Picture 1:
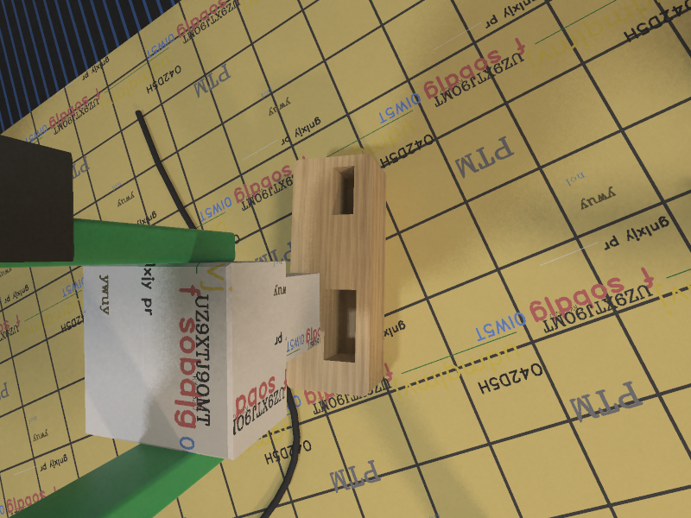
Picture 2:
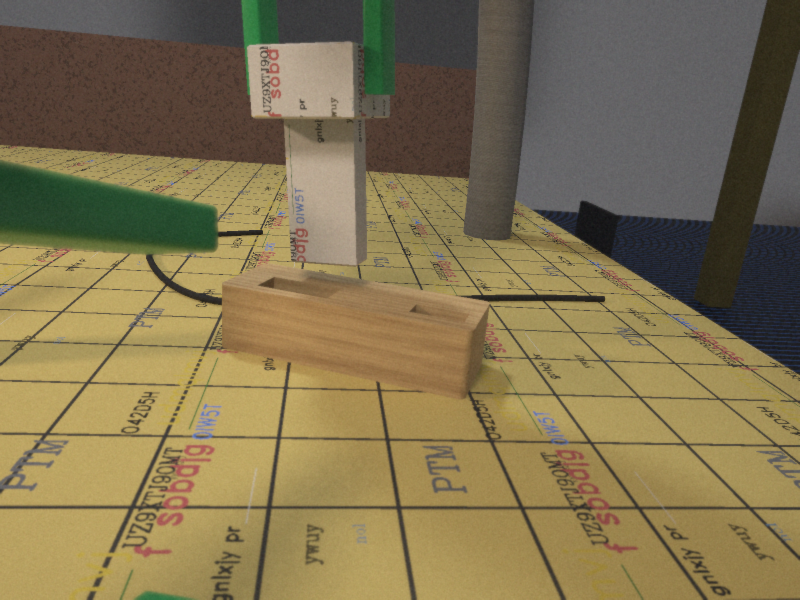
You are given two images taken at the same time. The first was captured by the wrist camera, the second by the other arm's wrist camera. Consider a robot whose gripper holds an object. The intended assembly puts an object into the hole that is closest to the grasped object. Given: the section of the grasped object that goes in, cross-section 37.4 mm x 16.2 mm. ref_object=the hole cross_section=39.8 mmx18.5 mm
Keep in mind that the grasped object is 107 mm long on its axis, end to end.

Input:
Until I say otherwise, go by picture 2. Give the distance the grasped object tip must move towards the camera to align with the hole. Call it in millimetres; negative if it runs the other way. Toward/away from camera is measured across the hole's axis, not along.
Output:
+10

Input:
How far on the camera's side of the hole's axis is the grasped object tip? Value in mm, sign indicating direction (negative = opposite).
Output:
-10

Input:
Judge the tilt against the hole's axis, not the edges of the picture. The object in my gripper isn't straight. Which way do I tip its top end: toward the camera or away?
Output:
Toward the camera.

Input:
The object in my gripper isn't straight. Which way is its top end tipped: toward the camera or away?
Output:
Away from the camera.

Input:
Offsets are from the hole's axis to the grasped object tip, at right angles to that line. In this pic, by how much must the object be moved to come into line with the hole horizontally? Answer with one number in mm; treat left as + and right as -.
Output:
+15 mm

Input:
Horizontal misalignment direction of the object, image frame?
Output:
right

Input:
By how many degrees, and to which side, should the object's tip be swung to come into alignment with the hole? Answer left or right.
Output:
5 degrees, left

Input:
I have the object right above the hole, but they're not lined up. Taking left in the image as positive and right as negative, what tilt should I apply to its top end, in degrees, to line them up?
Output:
-5°
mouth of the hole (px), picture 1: (339, 325)
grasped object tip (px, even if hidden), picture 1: (306, 307)
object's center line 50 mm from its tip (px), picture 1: (257, 322)
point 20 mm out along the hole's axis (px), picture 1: (326, 328)
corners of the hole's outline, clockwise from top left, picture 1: (325, 289), (356, 289), (355, 362), (323, 360)
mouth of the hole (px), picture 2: (299, 287)
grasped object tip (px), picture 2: (329, 261)
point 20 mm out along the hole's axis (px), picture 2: (300, 250)
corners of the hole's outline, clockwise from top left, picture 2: (257, 285), (274, 276), (341, 288), (327, 298)
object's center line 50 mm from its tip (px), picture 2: (326, 167)
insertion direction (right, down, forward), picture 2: [-0.08, 0.94, 0.32]
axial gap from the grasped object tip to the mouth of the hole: 12 mm
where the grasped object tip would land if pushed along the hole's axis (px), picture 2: (328, 283)
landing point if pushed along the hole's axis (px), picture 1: (315, 306)

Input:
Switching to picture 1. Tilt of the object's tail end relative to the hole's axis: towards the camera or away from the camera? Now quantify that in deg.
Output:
away, 1°
